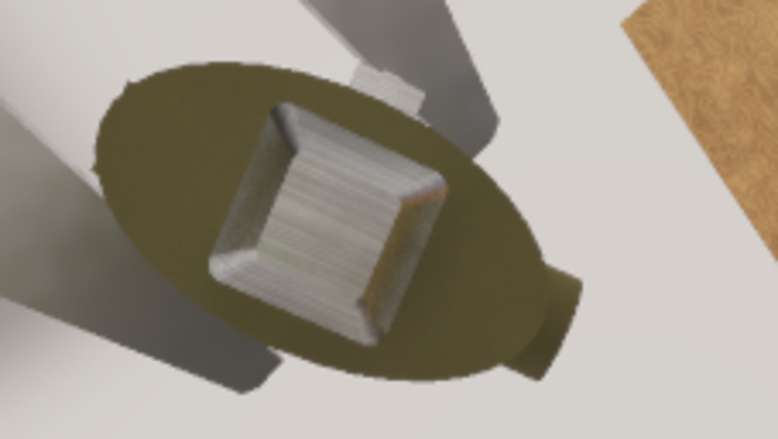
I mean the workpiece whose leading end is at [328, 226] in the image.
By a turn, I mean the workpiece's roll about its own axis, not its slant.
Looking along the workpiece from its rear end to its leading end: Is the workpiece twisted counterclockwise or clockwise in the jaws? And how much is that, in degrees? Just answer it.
clockwise, 20°
